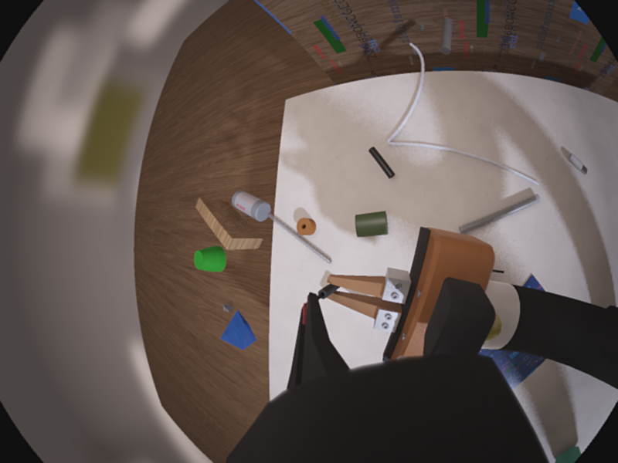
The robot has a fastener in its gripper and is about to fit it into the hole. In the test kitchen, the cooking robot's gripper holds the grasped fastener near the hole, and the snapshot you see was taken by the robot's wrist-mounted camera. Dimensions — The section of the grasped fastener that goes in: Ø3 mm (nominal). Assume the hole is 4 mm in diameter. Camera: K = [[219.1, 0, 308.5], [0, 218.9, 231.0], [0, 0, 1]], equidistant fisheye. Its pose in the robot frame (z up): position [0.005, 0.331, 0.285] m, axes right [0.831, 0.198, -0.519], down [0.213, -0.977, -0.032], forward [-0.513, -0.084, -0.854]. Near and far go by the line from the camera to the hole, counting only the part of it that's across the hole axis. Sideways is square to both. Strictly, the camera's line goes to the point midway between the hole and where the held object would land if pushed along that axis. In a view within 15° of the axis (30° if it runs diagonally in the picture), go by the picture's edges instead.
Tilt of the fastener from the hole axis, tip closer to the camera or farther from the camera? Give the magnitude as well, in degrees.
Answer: Unclear from this view: probably between 1.0° farther and 61.0° farther. A closer look or another angle would help.

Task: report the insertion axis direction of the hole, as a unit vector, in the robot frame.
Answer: [0.00, 0.14, -0.99]

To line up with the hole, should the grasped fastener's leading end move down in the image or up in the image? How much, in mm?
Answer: up, 0.1 mm

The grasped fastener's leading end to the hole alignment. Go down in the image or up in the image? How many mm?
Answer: up, 0.1 mm

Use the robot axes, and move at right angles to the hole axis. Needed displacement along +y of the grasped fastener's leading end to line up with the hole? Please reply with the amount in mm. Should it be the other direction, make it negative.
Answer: +0.1

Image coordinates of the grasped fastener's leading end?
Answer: x=320, y=296

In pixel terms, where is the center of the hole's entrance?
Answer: x=322, y=294

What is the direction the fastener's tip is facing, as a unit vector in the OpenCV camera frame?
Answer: [0.37, 0.00, 0.93]

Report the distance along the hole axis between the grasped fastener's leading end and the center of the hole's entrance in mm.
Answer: 3.1 mm

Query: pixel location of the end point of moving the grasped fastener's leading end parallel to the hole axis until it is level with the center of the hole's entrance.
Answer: x=322, y=294
